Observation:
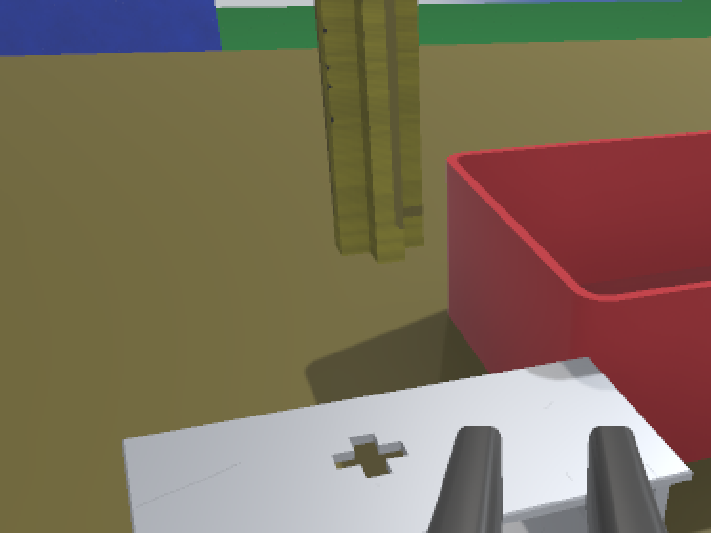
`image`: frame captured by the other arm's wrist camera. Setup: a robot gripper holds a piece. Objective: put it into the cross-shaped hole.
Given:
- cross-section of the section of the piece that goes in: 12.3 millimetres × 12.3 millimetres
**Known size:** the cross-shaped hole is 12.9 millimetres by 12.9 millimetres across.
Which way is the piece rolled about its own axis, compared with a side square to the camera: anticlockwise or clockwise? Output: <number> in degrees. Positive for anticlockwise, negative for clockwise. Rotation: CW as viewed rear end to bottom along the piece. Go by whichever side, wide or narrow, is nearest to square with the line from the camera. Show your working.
Across its bottom, its midline runs from (338, 250) to (419, 240)
Square to the camera, that would run from (337, 246) to (421, 244)
So it's rolled about 14° anticlockwise
=> 14
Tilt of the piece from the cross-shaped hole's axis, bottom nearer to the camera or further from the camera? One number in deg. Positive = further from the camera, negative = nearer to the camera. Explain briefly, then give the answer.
If it were straight, the piece would be seen about 67° from end-on
It's seen about 67° from end-on
Its rear end leans 67 - 67 = 0°
=> 0
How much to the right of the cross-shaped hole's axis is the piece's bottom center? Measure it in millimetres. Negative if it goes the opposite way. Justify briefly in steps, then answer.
Bottom at (380, 245), cross-shaped hole at (370, 454)
Gap along the axis ≈ 41.3 mm
Pushed straight in, it lands at (392, 468)
Its miss has a component of 21.9 px to the right
Scale that way ≈ 5.75 px/mm
Offset = 21.9 / 5.75 = 3.8 mm
=> 3.8
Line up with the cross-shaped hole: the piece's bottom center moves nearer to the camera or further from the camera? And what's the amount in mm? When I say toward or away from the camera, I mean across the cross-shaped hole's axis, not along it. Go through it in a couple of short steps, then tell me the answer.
Bottom at (380, 245), cross-shaped hole at (370, 454)
Gap along the axis ≈ 41.3 mm
Pushed straight in, it lands at (392, 468)
Its miss has a component of 14.8 px nearer to the camera
Scale that way ≈ 3.35 px/mm
Offset = 14.8 / 3.35 = 4.4 mm
=> 4.4 mm further
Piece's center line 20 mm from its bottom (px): (372, 106)
